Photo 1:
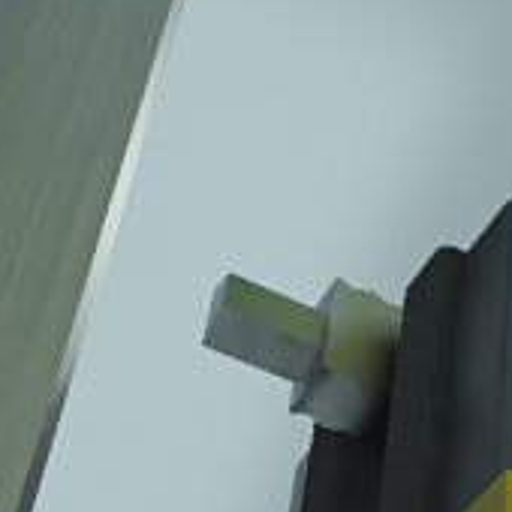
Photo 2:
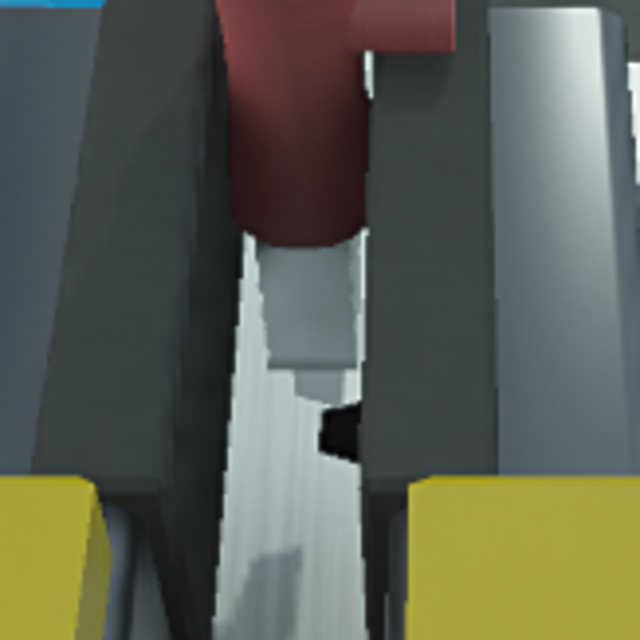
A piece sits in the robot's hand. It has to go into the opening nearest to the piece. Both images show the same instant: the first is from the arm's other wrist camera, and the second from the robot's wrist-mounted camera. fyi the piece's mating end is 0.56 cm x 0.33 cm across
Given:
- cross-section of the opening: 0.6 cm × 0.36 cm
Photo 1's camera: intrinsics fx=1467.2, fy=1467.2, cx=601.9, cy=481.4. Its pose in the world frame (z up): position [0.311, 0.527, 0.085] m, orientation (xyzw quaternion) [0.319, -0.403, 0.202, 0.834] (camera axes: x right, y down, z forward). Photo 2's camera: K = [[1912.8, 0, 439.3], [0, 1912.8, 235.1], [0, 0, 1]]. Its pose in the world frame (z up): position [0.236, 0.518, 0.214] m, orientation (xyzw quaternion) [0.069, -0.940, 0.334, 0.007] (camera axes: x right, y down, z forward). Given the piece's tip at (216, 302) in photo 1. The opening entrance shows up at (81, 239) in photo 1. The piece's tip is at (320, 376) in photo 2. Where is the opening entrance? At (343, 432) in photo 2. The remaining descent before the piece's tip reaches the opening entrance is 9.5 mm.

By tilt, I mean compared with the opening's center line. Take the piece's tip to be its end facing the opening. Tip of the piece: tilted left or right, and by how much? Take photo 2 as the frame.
Right by 3°
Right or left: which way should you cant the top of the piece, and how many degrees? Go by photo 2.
Right, 3 degrees
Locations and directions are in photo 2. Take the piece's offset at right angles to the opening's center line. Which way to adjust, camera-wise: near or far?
Far.
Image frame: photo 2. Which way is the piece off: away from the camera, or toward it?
toward
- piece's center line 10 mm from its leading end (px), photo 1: (346, 357)
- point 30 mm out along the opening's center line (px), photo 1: (454, 412)
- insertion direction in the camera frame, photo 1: [-0.80, -0.37, -0.47]
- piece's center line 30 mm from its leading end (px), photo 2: (296, 71)
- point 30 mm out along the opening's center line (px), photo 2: (353, 159)
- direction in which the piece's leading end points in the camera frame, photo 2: [0.00, 0.62, 0.78]
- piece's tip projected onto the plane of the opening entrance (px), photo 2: (319, 451)
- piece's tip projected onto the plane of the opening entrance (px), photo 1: (85, 242)
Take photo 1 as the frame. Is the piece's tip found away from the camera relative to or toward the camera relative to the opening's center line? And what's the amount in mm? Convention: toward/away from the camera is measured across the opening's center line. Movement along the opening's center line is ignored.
toward, 2 mm
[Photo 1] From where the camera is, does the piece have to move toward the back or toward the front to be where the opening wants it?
back
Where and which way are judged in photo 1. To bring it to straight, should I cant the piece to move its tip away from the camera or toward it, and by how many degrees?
Tip toward the camera, 2°
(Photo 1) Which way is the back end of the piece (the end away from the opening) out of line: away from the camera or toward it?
Toward it
